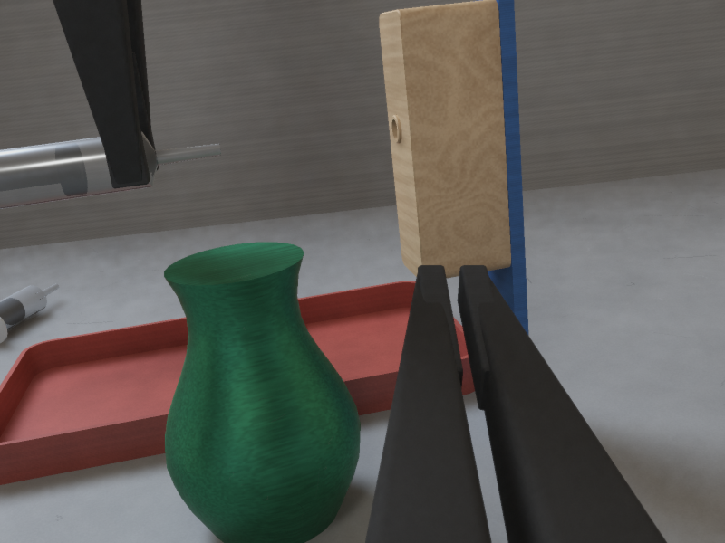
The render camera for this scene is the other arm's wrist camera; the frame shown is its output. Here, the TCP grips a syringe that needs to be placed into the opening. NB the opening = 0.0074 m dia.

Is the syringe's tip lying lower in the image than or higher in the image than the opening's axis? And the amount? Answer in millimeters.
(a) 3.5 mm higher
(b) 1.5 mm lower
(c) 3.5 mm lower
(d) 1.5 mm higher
d
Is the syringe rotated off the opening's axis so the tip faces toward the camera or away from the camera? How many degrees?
0°
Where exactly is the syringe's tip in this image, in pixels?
[220, 149]
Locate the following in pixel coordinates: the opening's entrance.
[394, 129]
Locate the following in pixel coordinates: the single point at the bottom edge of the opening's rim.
[396, 139]
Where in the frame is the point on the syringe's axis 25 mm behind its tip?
[146, 159]
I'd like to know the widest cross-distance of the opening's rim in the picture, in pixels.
21
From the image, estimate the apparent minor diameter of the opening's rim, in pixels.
5
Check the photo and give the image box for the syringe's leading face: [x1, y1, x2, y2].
[219, 143, 221, 155]
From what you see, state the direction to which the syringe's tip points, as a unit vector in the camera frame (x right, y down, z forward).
[0.97, -0.17, 0.18]
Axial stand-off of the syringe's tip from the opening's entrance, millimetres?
62.5 mm
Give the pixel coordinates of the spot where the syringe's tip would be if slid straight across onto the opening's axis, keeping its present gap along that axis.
[221, 153]
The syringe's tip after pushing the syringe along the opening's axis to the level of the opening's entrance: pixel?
[394, 125]
